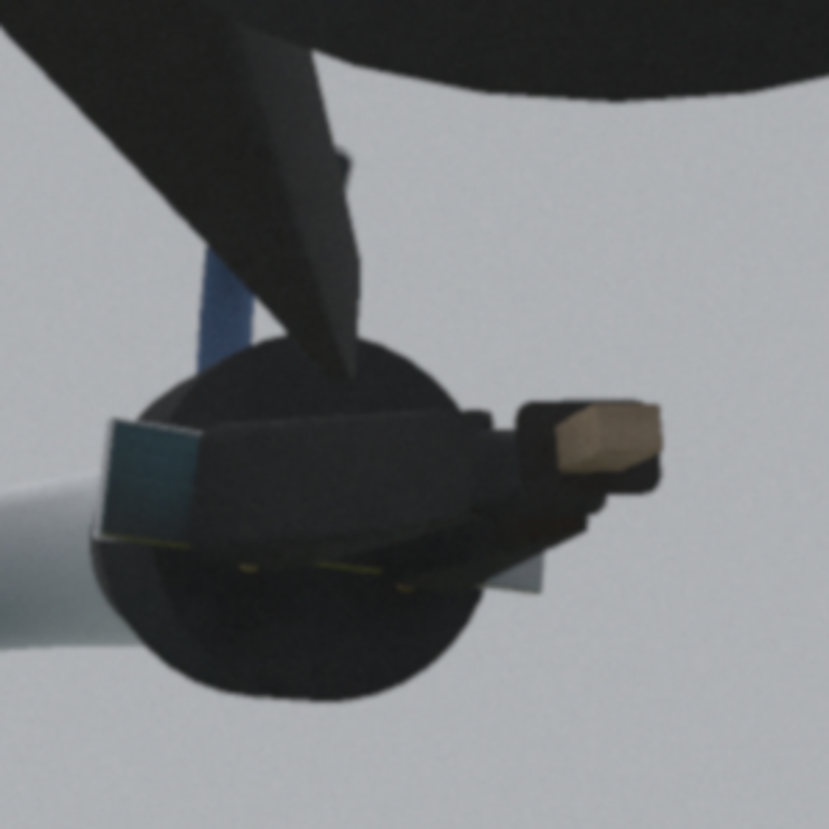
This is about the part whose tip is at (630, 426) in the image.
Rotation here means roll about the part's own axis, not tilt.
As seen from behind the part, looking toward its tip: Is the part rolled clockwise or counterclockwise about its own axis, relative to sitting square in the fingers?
Clockwise
